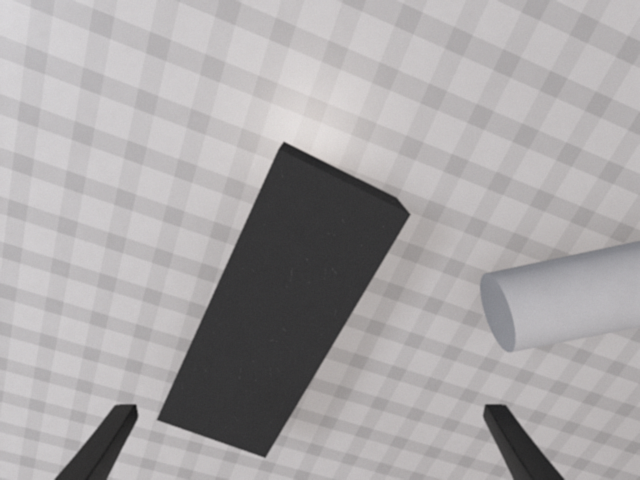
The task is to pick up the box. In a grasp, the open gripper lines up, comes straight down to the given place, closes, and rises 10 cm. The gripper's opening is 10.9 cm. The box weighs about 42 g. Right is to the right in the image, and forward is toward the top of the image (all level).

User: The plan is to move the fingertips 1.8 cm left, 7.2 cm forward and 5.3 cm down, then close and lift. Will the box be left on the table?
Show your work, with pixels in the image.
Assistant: Open fingertips: [118, 153] and [407, 156]
Their height above the table: 0.9 cm
Way in: clear.
The fingers overlap it by 1.6 cm from their tips.
They meet a corner or a slope.
That's too steep for friction to hold.
Answer: Yes.

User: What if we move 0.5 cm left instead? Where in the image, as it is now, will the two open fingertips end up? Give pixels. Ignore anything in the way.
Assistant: [120, 410] and [466, 410]

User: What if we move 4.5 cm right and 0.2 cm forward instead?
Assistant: [283, 404] and [626, 404]
